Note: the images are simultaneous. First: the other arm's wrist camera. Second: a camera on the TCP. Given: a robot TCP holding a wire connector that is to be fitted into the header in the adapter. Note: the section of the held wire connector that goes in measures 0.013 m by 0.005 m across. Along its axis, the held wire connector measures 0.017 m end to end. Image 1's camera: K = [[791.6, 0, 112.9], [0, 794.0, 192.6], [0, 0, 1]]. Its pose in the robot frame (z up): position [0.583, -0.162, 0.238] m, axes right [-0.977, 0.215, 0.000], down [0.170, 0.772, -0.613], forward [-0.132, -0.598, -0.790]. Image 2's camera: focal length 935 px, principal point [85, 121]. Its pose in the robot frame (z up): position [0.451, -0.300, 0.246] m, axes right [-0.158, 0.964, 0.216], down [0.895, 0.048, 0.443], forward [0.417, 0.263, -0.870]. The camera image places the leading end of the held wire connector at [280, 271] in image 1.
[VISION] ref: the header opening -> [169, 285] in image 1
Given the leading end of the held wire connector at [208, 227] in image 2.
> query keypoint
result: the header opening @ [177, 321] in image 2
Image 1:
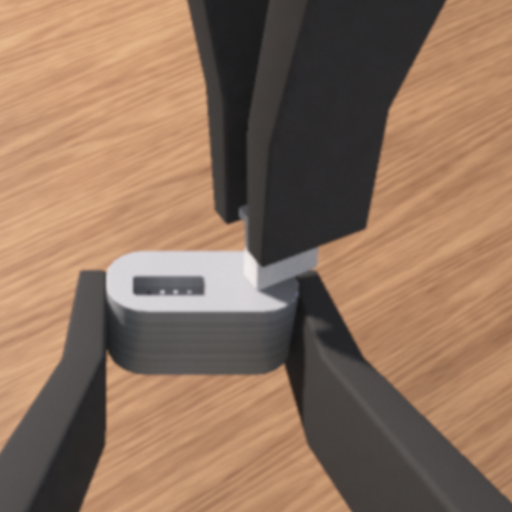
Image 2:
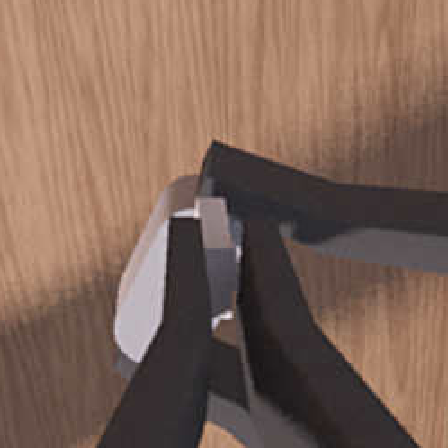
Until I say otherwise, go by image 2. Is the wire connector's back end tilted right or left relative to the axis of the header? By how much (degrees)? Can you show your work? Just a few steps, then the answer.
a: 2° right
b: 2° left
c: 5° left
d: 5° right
Leading end at [208, 227]
10 mm back along its center line: [213, 260]
If it were straight, that would be at [210, 253]
The difference has a component of 2.5 px right
At about 5.87 px/mm, that's 2.5 / 5.87 = 0.4 mm
Its back end leans asin(0.4 / 10) = 2° that way, so its leading end points left
Answer: a
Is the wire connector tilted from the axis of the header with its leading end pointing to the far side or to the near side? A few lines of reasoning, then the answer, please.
If it were straight, the wire connector would be seen about 26° from end-on
It's seen about 34° from end-on
Its back end leans 34 - 26 = 8° to the far side, so its leading end points to the near side
Answer: near side
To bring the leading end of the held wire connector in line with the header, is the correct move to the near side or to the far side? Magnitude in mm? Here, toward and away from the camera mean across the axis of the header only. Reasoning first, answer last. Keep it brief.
Image 2: leading end at [208, 227], header at [177, 321]
Image 1: leading end at [280, 271], header at [169, 285]
Let g be the gap along the axis, d the offset away from image 2's camera, and s the offset to the right in image 2
s ≈ 6.3 mm
In image 2 it looks -16.8 mm out along the axis: 0.53 g + 0.85 d - 0.03 s = -16.8
In image 1 it looks 3.9 mm out along the axis: 0.77 g - 0.32 d - 0.55 s = 3.9
Solving: g = 1.1 mm, d = -20.3 mm
Answer: 20.3 mm to the far side
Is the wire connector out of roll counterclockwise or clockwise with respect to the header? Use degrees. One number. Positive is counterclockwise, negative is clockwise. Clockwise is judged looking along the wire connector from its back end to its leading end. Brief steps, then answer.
Across its leading end, its midline runs from [194, 227] to [222, 227]
Matched to the header, that would run from [196, 223] to [221, 231]
So it's rolled about 22° counterclockwise
Answer: 22
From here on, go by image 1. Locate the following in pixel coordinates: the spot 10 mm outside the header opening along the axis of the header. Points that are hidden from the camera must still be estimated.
[171, 242]
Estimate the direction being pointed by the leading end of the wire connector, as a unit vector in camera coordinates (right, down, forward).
[0.11, 0.78, 0.62]
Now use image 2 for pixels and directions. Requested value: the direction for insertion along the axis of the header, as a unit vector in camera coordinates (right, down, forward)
[0.09, -0.34, 0.94]
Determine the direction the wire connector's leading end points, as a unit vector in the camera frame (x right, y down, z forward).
[0.04, -0.46, 0.88]
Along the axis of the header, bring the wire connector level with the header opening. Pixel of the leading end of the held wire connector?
[208, 224]
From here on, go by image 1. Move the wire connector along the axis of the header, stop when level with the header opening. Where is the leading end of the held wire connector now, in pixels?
[280, 275]
